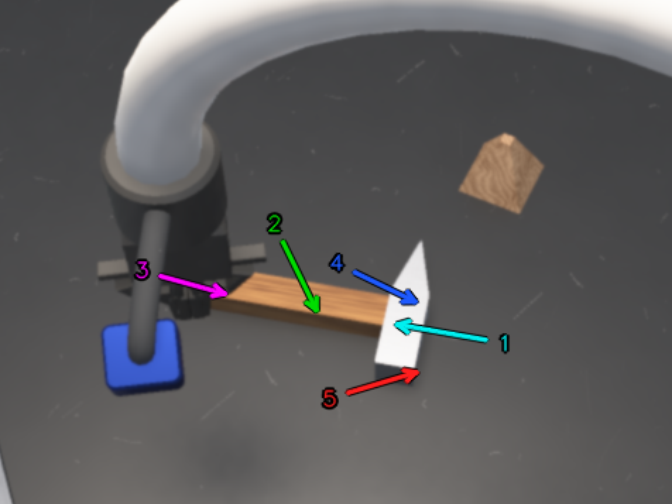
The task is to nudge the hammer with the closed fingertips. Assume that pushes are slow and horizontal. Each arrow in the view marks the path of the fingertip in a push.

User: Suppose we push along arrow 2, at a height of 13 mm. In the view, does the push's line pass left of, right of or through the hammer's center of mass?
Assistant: Left of it

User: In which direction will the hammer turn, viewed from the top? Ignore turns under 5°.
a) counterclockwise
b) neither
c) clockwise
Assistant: a
